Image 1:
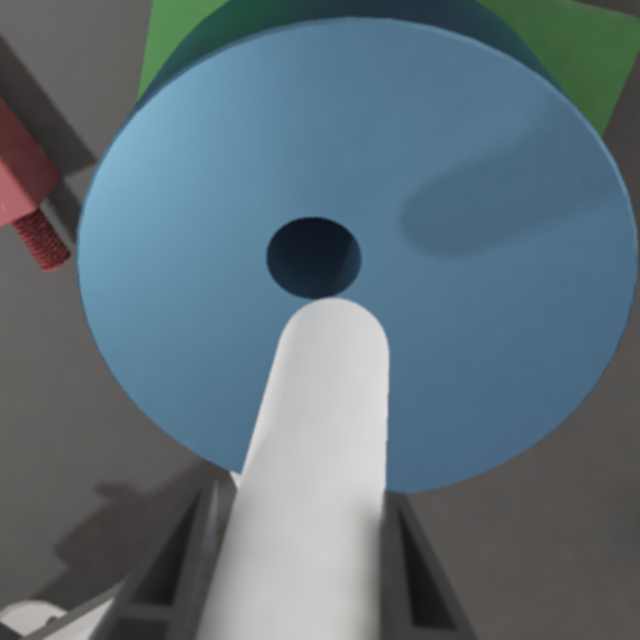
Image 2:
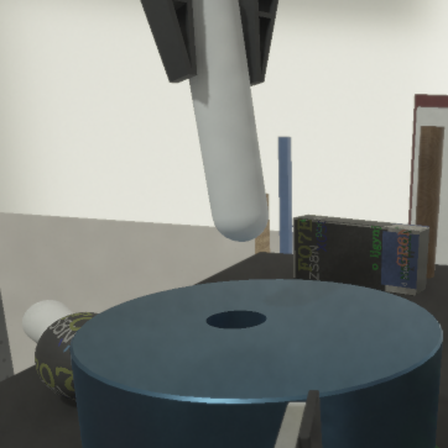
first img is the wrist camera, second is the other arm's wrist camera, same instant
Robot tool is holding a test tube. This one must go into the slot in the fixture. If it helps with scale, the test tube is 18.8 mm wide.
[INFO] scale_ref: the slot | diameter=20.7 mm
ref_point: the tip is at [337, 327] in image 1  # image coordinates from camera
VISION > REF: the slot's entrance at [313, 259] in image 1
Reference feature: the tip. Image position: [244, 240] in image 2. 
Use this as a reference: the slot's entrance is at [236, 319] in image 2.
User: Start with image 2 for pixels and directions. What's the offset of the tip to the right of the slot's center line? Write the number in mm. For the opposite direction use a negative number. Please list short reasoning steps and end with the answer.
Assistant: Tip at [244, 240], slot at [236, 319]
Gap along the axis ≈ 27.2 mm
Pushed straight in, it lands at [247, 315]
Its miss has a component of 10.7 px right
Scale that way ≈ 2.91 px/mm
Offset = 10.7 / 2.91 = 3.7 mm
Answer: 3.7
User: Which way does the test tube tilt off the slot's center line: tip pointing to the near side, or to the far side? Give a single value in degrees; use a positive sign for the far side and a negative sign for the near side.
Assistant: -3
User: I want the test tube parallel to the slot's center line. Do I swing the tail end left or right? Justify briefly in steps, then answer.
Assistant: Tip at [244, 240]
50 mm back along its center line: [220, 88]
If it were straight, that would be at [239, 87]
The difference has a component of 18.7 px left
At about 3.23 px/mm, that's 18.7 / 3.23 = 5.8 mm
Its tail end leans asin(5.8 / 50) = 7° that way, so its tip points right
Answer: Right
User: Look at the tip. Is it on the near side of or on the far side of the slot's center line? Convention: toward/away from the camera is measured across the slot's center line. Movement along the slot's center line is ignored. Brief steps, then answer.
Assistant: Image 2: tip at [244, 240], slot at [236, 319]
Image 1: tip at [337, 327], slot at [313, 259]
Let g be the gap along the axis, d the offset away from image 2's camera, and s the offset to the right in image 2
s ≈ 3.7 mm
In image 2 it looks 27.1 mm out along the axis: 0.95 g + 0.31 d = 27.1
In image 1 it looks 12.0 mm out along the axis: 0.51 g - 0.78 d + 0.36 s = 12.0
Solving: g = 27.2 mm, d = 4.1 mm
Answer: Far side
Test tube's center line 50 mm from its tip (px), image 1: [306, 529]
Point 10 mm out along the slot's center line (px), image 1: [312, 284]
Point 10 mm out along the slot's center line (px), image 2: [235, 292]
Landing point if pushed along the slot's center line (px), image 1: [337, 251]
